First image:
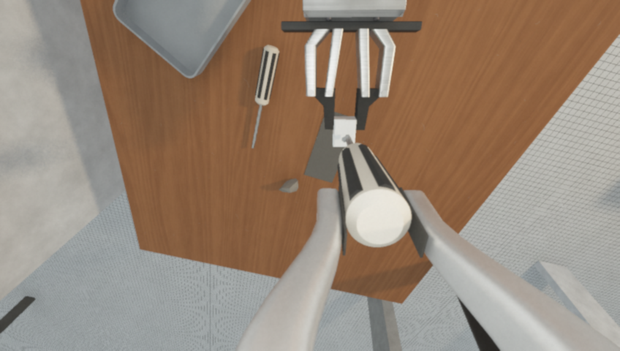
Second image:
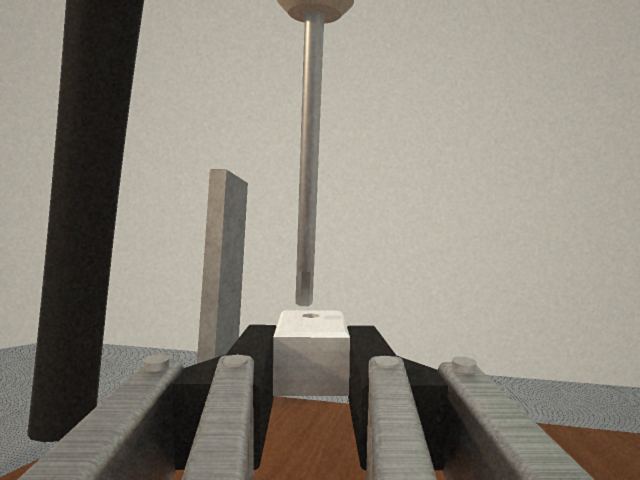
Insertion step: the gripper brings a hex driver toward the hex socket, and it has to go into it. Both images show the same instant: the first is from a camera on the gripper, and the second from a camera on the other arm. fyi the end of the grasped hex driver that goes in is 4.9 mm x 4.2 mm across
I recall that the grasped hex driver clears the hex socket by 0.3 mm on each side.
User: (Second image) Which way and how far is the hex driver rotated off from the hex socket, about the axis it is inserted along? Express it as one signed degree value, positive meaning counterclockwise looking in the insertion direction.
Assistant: -22°
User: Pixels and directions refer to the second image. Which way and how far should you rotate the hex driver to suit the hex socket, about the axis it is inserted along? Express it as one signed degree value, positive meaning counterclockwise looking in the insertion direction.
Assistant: +22°
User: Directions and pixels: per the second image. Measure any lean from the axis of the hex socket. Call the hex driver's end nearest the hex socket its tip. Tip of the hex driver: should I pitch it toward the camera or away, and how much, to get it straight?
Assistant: Toward, 6°
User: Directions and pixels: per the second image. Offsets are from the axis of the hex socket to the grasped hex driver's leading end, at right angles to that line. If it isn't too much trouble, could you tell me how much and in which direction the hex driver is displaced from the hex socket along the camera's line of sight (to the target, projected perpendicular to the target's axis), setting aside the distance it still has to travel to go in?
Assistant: 3.5 mm toward the camera
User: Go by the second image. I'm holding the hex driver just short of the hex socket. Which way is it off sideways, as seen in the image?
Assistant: Left.
